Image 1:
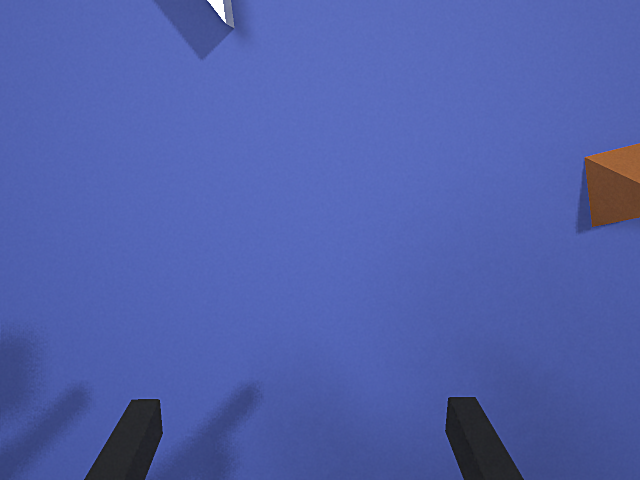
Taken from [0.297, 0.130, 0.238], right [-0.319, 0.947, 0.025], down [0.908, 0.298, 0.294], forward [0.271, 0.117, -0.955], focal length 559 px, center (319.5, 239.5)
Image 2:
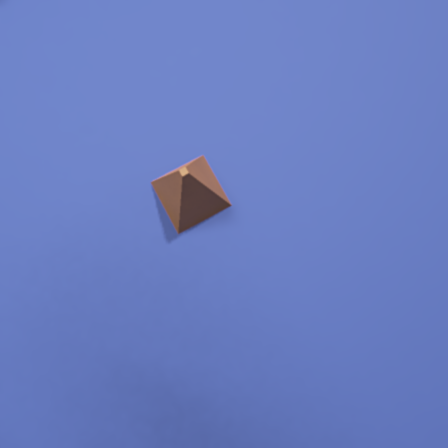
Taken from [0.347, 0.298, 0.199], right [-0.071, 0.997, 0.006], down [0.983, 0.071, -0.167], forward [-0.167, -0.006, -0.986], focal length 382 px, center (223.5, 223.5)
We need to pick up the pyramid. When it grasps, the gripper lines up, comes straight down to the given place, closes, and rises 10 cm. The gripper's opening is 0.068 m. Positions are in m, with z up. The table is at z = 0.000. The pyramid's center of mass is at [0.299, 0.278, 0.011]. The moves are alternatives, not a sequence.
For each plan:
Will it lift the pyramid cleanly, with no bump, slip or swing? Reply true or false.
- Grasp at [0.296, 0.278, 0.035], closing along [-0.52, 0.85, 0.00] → true
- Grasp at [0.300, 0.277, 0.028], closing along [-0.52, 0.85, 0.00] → true
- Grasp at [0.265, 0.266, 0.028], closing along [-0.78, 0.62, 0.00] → false
